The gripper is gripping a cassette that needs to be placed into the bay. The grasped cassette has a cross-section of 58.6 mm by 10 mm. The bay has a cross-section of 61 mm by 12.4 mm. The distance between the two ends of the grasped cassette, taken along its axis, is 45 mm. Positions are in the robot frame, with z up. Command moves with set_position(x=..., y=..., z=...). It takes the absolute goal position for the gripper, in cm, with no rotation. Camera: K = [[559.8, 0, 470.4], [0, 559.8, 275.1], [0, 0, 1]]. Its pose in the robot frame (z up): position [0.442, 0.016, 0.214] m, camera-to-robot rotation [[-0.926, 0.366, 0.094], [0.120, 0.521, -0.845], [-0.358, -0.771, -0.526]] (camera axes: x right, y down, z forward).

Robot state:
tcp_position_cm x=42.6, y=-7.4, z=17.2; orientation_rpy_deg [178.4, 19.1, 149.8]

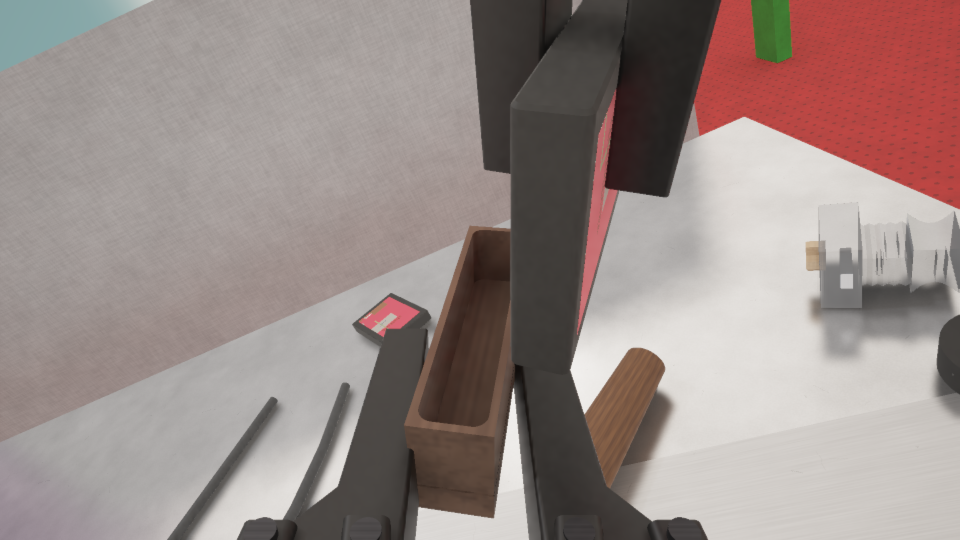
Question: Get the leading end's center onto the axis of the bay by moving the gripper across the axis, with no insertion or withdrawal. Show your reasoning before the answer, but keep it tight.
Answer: Now at x=42.6, y=-7.4, z=17.2
Move by x=1.8, y=-0.2, z=0.6
x: 42.6 + 1.8 = 44.4
y: -7.4 - 0.2 = -7.6
z: 17.2 + 0.6 = 17.8
Answer: set_position(x=44.4, y=-7.6, z=17.8)
